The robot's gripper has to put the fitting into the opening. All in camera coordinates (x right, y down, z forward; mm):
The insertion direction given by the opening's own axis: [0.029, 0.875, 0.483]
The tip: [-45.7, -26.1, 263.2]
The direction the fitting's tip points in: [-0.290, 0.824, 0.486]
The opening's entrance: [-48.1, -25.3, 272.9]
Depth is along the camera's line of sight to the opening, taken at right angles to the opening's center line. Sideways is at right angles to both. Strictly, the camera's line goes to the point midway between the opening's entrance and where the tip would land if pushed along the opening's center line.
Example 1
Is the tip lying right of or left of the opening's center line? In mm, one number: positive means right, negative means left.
0.9
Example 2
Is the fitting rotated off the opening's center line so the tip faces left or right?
Left
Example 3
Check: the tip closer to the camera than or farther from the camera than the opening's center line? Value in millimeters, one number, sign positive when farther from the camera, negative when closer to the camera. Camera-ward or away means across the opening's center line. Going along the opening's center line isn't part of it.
-8.4
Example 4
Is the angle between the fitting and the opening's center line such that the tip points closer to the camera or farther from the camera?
Farther
